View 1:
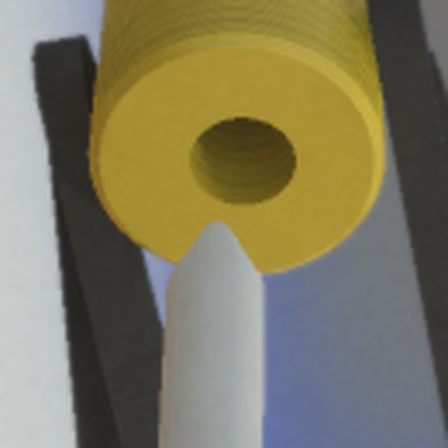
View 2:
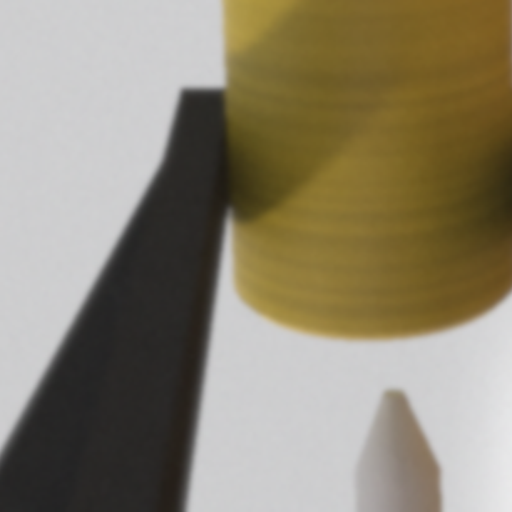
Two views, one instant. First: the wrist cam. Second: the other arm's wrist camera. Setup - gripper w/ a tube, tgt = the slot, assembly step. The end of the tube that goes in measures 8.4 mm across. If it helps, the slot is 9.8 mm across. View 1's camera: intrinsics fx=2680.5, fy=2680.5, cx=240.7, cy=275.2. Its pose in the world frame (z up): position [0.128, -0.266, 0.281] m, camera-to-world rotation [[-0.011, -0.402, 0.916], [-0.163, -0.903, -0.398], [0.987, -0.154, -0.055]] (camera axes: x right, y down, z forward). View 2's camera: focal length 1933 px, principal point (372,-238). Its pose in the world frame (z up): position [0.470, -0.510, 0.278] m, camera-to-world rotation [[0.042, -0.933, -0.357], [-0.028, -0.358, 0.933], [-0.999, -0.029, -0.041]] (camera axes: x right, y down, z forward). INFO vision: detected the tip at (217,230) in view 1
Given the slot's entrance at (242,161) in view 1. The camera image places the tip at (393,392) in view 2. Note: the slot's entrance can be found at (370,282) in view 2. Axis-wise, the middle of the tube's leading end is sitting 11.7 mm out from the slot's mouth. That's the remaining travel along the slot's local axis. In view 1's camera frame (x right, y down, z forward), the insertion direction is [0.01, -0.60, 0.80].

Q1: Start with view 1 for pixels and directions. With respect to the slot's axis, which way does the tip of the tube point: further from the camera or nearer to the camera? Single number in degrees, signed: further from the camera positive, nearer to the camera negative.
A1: -5.9
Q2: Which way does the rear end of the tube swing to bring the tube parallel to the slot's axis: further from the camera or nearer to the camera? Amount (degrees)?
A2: 5.9° nearer
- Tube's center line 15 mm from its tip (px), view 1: (213,349)
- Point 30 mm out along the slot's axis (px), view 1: (238,368)
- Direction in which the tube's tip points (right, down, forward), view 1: [0.01, -0.68, 0.73]
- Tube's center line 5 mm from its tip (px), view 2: (396,443)
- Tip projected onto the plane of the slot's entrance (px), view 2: (390,277)
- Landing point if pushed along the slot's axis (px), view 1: (219,154)
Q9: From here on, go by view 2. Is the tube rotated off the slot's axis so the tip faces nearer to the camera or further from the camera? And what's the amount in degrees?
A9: 5.8° further
